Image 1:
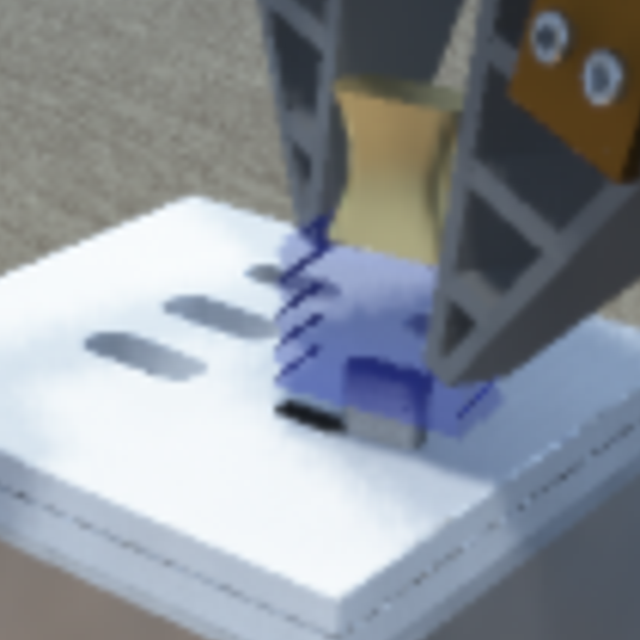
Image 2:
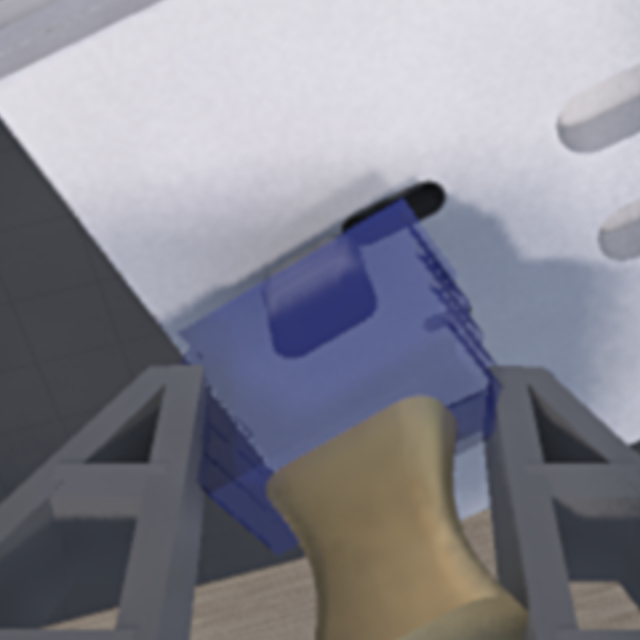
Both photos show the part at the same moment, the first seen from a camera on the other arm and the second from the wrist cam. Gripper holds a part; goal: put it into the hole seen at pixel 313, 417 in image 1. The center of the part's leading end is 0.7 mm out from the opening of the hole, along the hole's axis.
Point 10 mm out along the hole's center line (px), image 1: [316, 343]
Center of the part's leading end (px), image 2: [309, 266]
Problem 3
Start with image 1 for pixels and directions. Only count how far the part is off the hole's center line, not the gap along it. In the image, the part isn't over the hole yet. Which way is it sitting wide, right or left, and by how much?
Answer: Right, 8.7 mm
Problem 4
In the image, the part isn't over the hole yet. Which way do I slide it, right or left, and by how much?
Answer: Left, 8.7 mm
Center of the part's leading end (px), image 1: [384, 434]
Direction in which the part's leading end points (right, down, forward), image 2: [-0.20, -0.53, 0.82]
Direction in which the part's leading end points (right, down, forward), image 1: [0.01, 0.90, 0.45]
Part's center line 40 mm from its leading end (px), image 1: [404, 112]
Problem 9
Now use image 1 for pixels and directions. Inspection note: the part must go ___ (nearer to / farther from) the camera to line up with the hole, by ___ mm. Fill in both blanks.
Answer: Farther from, 4.7 mm
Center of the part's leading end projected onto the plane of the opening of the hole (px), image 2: [308, 262]
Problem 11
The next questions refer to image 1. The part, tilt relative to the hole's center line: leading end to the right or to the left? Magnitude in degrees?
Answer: 0.0°
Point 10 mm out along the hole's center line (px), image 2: [419, 279]
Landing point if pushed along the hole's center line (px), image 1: [384, 439]
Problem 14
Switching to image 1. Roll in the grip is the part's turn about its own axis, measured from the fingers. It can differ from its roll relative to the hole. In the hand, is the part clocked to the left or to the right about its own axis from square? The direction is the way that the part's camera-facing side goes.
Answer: Right
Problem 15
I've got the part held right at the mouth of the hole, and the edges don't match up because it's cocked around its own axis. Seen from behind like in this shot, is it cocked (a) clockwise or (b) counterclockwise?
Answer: b
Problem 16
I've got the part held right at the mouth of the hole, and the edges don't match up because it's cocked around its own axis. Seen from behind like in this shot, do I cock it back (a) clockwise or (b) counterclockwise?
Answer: a
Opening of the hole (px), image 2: [393, 214]
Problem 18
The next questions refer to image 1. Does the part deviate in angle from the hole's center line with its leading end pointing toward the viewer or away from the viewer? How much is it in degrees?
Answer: 0.0°
